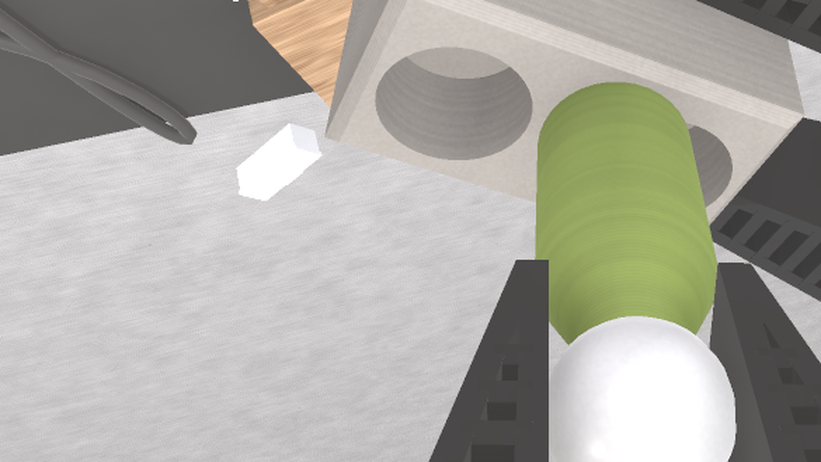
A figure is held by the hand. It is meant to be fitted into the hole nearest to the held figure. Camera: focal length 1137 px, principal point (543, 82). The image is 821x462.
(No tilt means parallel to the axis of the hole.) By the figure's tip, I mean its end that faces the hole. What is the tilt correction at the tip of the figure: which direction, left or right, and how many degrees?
Right, 2°

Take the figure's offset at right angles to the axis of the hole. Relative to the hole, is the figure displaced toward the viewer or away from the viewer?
Toward the viewer

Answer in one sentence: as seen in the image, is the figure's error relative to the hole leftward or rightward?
Its error is leftward.

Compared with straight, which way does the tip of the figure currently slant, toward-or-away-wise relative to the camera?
Away from the camera
